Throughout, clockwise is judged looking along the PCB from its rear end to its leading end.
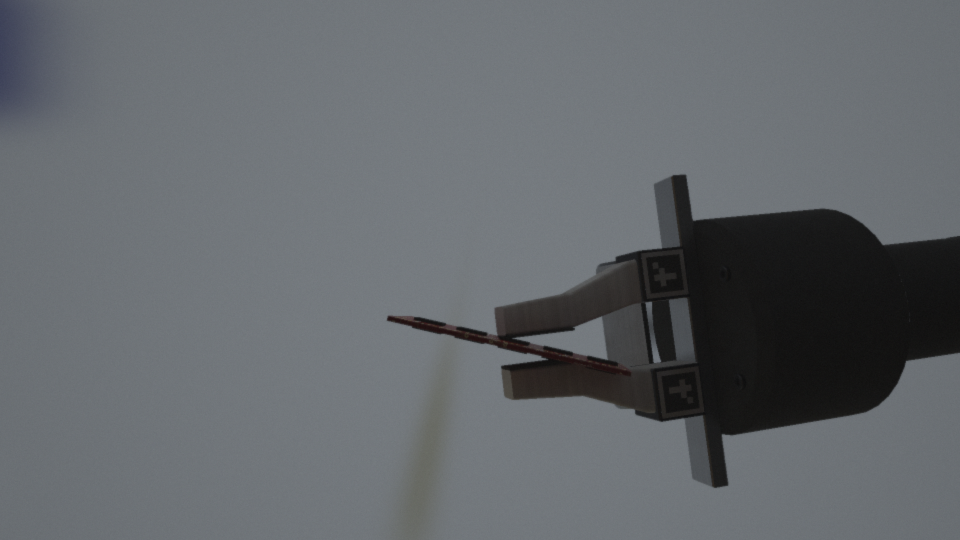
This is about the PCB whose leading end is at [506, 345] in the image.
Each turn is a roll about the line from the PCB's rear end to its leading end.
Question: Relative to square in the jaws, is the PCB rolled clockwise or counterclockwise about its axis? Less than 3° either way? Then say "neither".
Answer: Counterclockwise

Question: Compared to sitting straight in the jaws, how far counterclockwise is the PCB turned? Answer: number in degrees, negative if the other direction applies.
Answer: 19
